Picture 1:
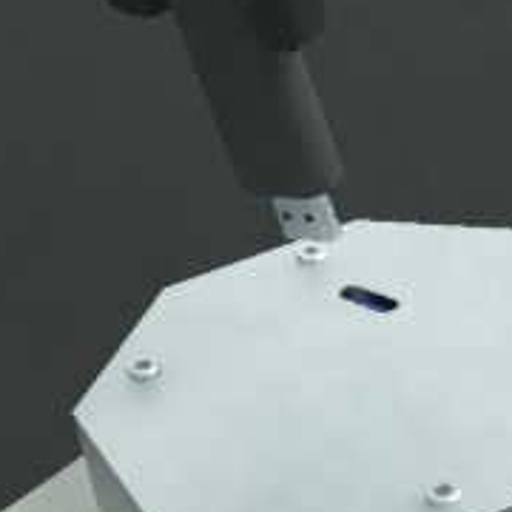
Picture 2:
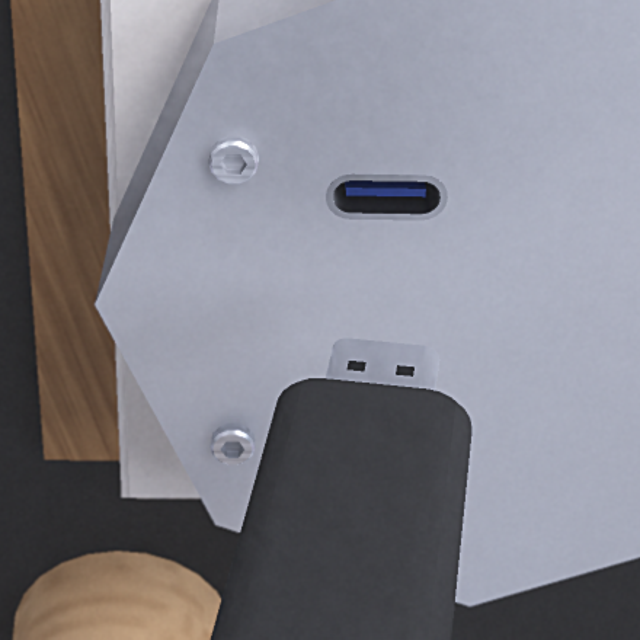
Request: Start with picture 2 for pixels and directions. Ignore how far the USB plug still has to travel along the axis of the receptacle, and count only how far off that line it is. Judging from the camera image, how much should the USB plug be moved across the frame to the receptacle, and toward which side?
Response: 1.4 mm toward the right
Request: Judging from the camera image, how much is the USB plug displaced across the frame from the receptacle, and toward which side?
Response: 1.4 mm toward the left
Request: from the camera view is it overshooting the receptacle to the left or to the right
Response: to the left
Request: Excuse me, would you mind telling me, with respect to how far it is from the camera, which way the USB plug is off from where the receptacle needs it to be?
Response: Too far from the camera
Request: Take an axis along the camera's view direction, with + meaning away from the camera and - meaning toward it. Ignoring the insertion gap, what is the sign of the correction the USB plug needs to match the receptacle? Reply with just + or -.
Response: -
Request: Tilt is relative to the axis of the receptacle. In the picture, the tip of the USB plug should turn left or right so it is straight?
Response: left
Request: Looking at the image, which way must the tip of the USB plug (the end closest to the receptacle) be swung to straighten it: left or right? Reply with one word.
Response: left
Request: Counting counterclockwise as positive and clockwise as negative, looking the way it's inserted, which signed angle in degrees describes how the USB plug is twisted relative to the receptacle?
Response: 2.3°
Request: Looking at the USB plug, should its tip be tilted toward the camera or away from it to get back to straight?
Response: away
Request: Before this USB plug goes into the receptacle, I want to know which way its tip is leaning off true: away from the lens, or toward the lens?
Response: Toward the lens
